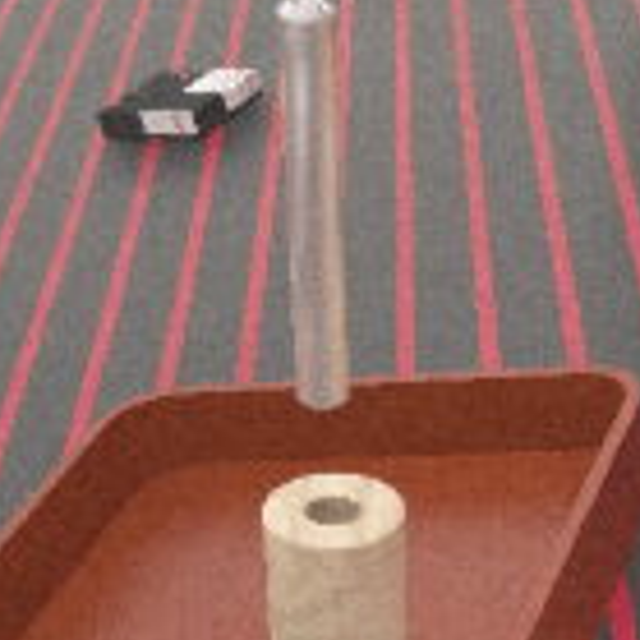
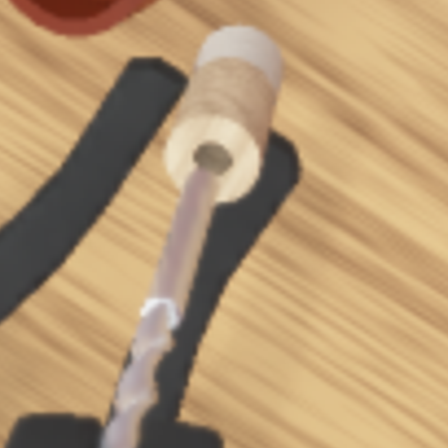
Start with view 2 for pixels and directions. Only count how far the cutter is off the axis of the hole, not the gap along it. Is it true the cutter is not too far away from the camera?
Yes

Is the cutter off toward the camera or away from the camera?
toward the camera

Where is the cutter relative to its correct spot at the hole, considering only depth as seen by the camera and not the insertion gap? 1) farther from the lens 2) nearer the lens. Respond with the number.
2
